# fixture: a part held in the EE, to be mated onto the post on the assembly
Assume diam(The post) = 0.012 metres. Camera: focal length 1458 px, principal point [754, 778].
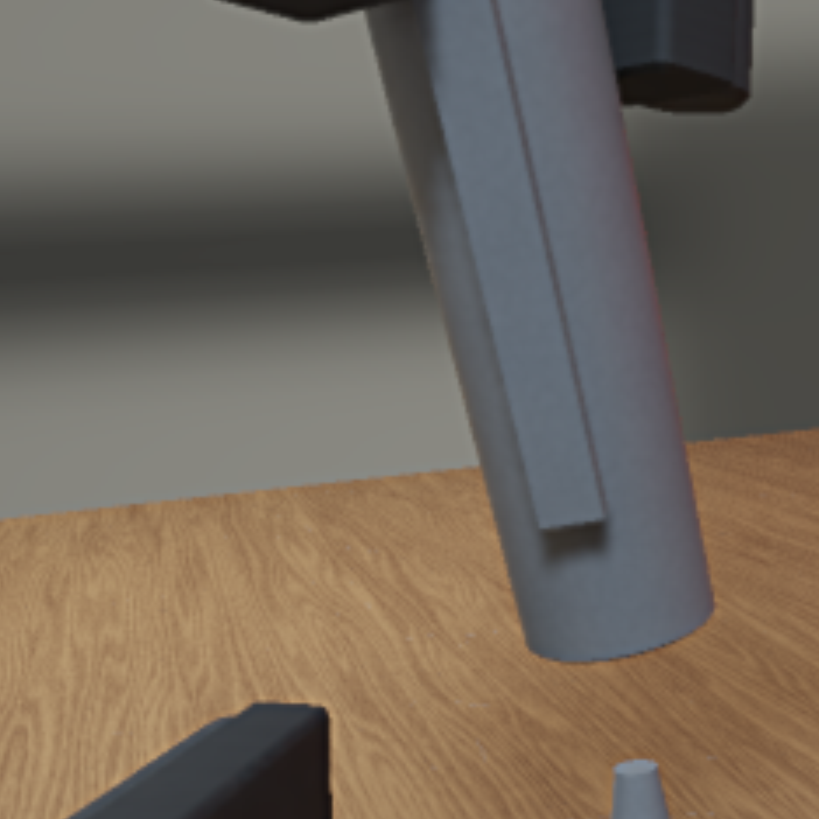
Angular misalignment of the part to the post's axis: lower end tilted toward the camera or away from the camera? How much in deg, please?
Away, 6°
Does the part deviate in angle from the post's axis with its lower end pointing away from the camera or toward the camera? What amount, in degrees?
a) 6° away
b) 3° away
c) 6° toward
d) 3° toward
a
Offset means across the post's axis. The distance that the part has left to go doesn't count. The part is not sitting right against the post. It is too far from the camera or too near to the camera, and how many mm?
Too far from the camera, by 2.1 mm.
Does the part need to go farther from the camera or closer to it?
Closer to the camera, by 2.1 mm.
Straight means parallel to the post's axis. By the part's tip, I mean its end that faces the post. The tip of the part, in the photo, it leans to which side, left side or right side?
right
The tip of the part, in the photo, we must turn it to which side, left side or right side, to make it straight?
left
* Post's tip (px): [635, 767]
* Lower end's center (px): [620, 624]
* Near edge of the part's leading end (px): [625, 659]
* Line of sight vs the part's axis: 70°
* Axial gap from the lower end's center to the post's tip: 11.7 mm
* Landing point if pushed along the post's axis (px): [633, 759]
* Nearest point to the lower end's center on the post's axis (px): [623, 630]
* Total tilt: 9°
